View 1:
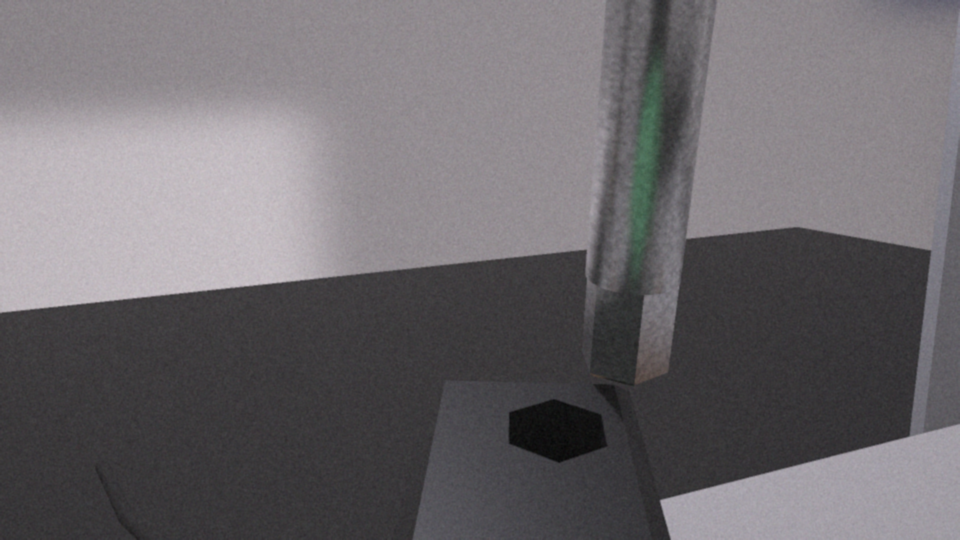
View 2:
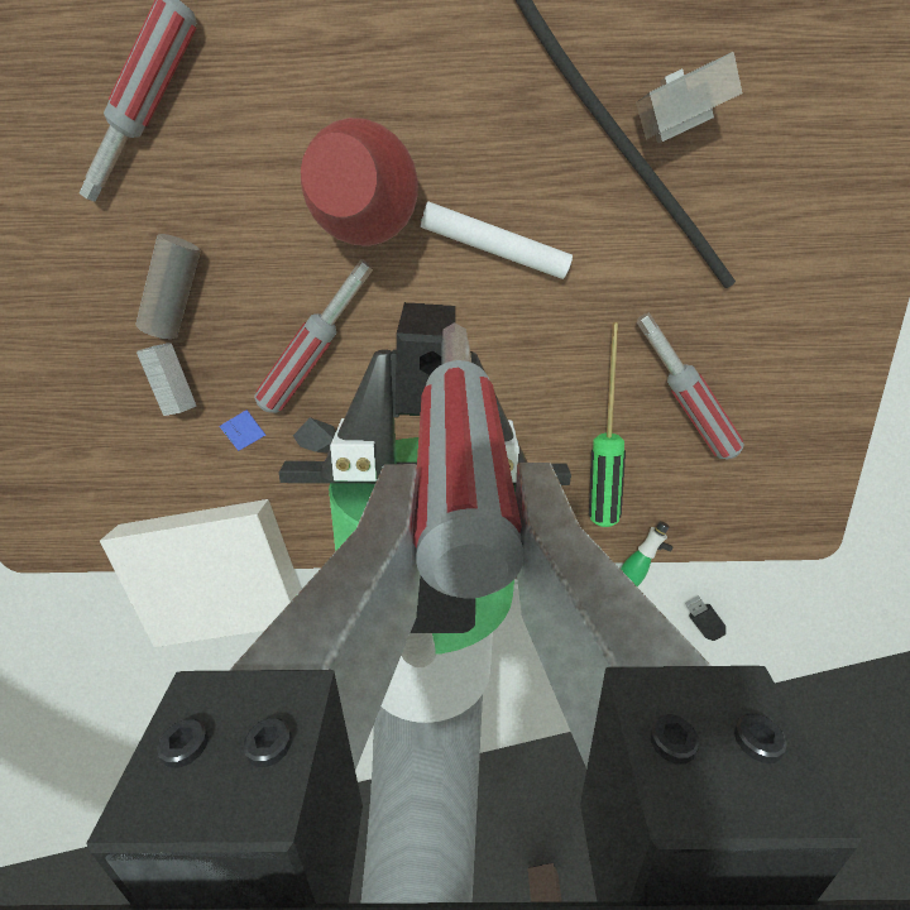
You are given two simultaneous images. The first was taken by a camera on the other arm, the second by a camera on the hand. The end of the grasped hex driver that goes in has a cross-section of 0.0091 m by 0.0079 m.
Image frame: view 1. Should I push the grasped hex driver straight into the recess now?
No. Roll the grasped hex driver 5.3 degrees clockwise, as seen from its tail end. Shift the grasped hex driver 5.9 mm left and 11.9 mm towards the camera. Then guide it straight in.
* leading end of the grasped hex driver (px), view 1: [623, 366]
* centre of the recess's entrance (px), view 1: [556, 428]
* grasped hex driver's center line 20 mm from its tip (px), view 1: [642, 176]
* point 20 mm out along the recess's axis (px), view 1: [565, 211]
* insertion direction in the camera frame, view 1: [0.00, 0.93, 0.37]
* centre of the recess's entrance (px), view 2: [431, 363]
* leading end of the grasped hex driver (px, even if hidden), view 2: [454, 335]
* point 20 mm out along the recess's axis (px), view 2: [429, 387]
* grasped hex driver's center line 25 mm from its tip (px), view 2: [456, 362]
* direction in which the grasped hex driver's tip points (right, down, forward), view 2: [-0.04, -0.51, 0.86]
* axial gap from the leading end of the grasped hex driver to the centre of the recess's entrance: 0.2 mm
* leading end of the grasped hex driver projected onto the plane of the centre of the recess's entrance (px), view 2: [454, 334]
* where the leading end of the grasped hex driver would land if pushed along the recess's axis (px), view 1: [622, 368]
